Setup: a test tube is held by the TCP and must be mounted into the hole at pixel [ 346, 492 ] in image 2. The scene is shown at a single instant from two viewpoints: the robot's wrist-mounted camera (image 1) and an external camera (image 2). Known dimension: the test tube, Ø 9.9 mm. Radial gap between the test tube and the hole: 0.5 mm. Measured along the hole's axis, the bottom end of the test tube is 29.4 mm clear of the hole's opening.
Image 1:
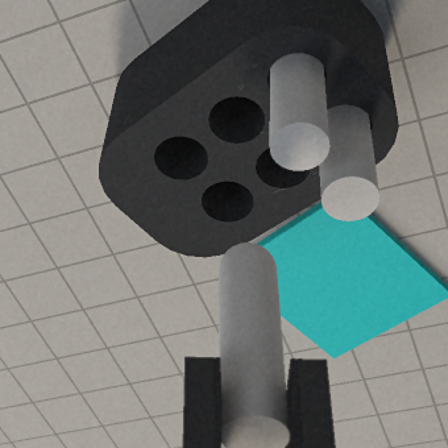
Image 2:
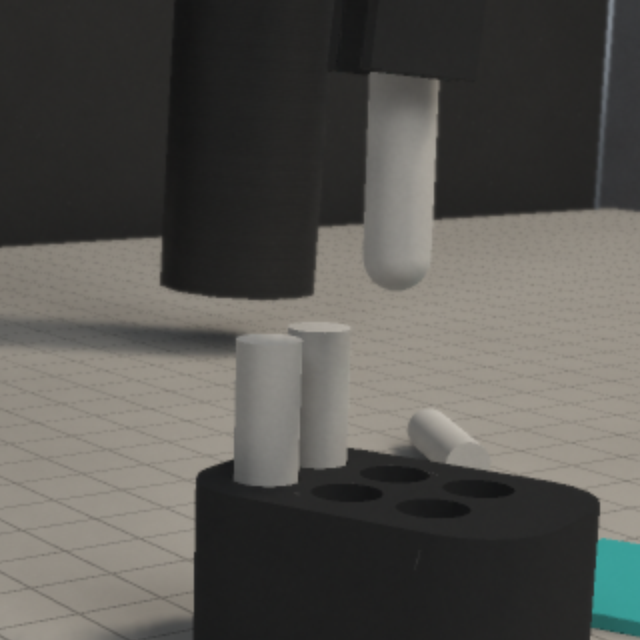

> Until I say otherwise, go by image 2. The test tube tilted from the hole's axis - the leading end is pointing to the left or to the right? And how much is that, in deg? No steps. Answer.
0°

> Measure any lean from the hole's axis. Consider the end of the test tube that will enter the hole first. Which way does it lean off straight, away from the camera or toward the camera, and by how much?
Toward the camera, 3°

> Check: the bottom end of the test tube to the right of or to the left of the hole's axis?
Right

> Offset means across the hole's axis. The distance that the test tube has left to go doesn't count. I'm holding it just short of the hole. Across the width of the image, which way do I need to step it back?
To the left.

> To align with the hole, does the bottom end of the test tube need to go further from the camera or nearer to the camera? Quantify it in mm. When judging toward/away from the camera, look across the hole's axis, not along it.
5.0 mm nearer

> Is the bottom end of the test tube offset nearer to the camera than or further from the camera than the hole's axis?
Further
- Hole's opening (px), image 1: (236, 120)
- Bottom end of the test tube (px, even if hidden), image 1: (247, 252)
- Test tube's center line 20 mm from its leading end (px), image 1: (250, 338)
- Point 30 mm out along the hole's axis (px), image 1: (231, 221)
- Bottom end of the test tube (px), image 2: (395, 290)
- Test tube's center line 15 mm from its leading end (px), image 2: (399, 186)
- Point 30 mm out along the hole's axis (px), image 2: (354, 290)
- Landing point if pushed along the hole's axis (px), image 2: (387, 485)
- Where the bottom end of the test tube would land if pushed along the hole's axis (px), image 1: (249, 151)
